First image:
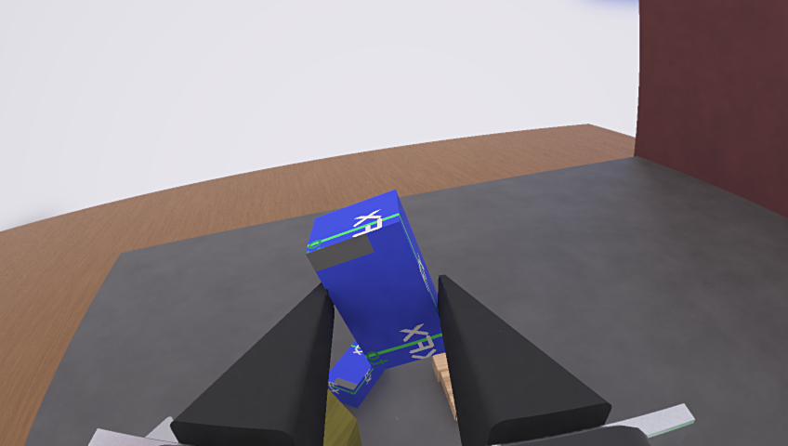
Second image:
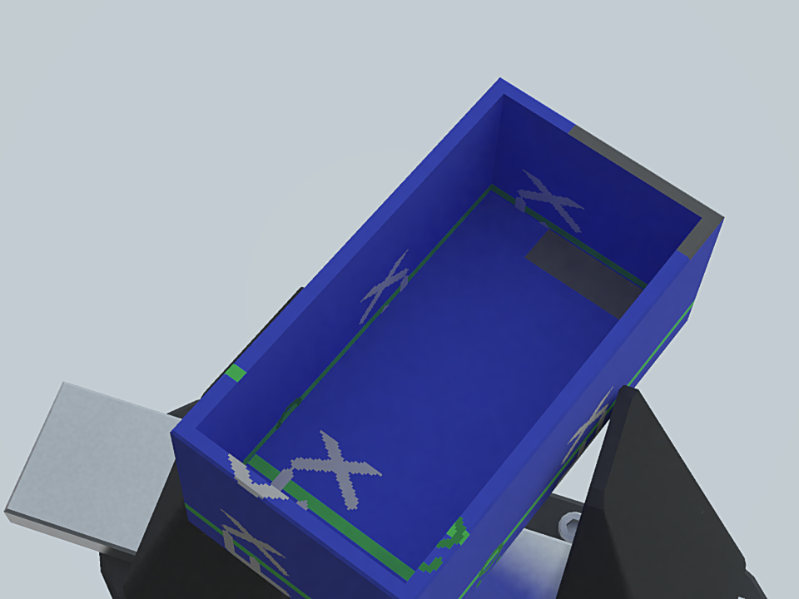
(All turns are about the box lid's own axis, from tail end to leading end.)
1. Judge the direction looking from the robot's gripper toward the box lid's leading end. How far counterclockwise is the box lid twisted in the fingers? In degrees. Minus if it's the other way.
19

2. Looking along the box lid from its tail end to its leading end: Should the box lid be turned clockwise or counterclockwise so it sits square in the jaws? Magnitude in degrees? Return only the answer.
clockwise, 19 degrees

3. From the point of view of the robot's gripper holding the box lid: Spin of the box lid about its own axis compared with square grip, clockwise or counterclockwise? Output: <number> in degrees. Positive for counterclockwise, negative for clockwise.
19

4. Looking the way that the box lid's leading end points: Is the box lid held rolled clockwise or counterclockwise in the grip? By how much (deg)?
counterclockwise, 19 degrees
